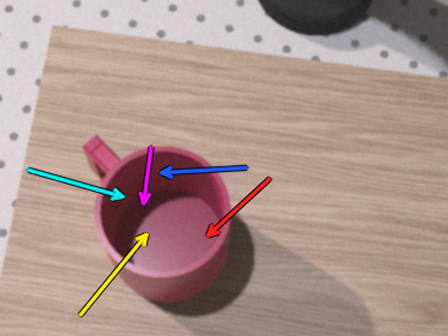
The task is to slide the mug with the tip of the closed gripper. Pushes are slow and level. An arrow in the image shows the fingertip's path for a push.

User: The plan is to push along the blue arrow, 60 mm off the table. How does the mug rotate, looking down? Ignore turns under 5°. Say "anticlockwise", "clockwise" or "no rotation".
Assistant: anticlockwise
